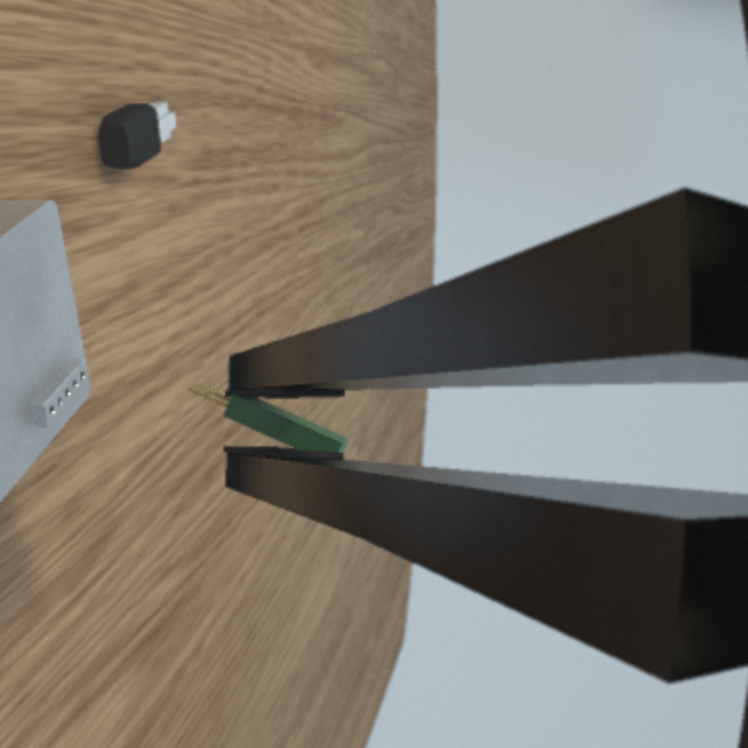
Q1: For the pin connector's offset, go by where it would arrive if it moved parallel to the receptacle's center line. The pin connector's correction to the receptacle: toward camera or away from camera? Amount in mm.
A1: Toward camera, 1.7 mm.

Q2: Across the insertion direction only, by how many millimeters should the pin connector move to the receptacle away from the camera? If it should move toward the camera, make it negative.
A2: -1.7 mm

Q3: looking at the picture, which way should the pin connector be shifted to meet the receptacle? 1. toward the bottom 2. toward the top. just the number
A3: 1

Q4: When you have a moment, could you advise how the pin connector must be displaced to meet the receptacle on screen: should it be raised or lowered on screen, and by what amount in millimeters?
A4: Lowered, 3.7 mm

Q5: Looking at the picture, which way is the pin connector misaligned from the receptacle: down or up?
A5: Up

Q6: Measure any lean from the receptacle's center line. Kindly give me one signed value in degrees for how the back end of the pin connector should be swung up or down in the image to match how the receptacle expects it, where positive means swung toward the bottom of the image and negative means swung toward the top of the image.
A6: -18°

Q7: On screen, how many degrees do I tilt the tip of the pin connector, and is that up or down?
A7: 18°, down

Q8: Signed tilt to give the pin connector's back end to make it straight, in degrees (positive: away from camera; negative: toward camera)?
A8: -8°
